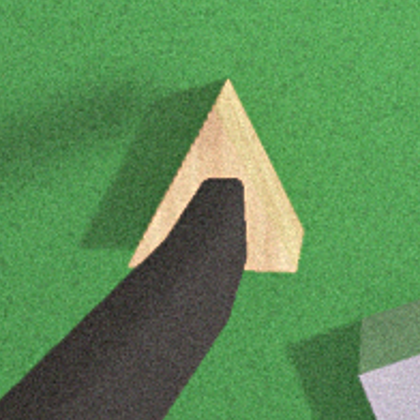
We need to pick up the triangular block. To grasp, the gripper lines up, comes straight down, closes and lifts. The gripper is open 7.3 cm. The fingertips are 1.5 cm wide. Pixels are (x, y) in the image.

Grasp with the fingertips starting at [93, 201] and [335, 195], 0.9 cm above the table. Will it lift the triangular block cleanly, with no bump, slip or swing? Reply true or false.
true
